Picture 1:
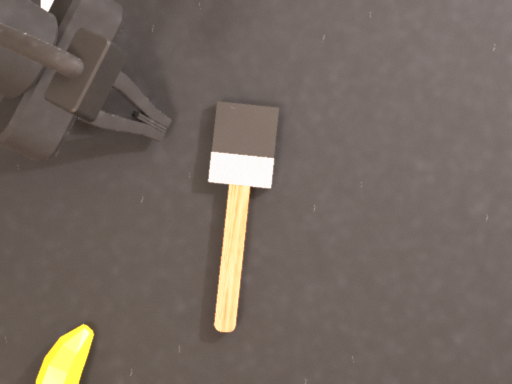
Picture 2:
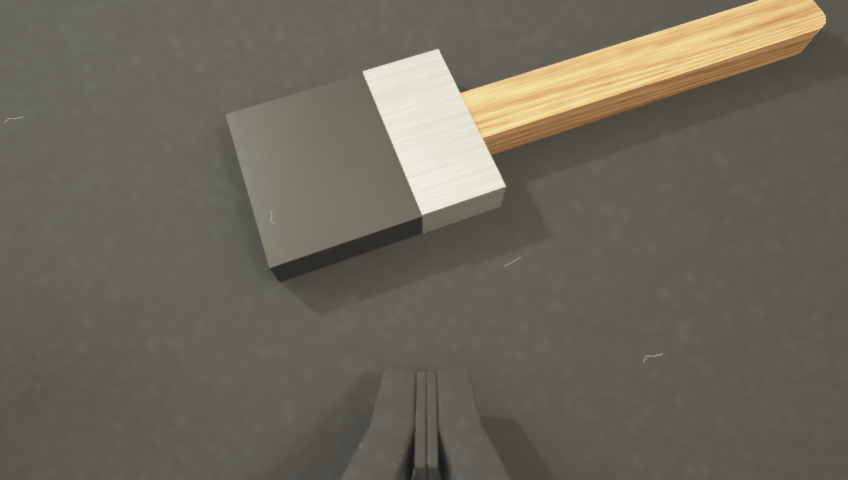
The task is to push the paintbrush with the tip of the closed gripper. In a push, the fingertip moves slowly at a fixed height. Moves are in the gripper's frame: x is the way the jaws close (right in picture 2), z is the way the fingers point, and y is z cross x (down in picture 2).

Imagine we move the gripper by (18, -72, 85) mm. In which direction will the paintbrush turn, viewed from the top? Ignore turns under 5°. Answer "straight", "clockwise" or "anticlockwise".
clockwise

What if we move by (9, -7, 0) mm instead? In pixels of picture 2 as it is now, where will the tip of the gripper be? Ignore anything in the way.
(461, 368)
